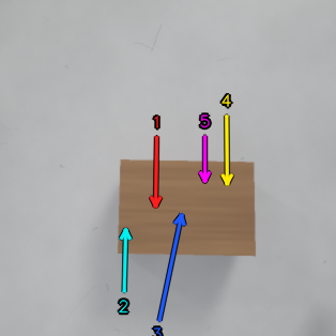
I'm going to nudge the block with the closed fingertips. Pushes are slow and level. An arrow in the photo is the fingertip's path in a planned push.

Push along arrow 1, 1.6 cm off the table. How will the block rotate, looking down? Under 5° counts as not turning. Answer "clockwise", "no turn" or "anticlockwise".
anticlockwise
